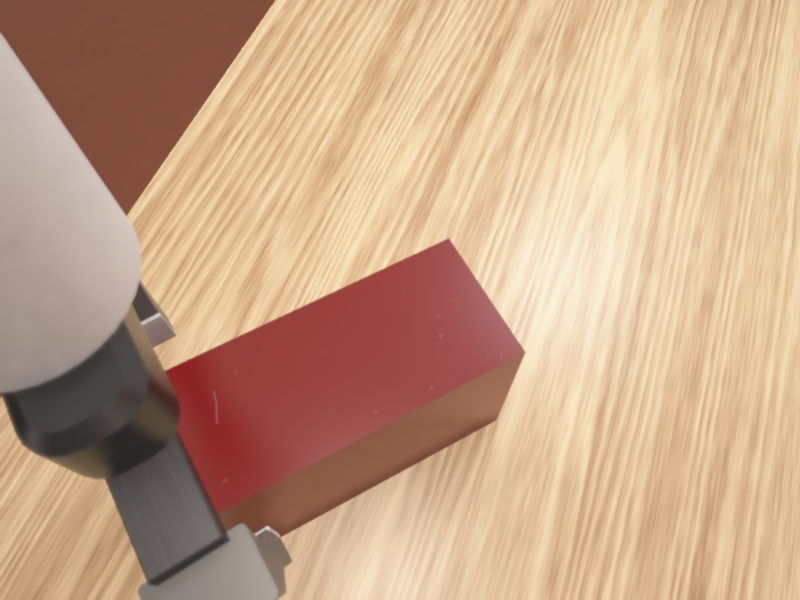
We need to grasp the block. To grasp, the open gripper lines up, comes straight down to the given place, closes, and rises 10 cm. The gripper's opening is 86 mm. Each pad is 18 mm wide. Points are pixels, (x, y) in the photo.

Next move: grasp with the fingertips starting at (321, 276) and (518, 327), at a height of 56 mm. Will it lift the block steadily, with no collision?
No
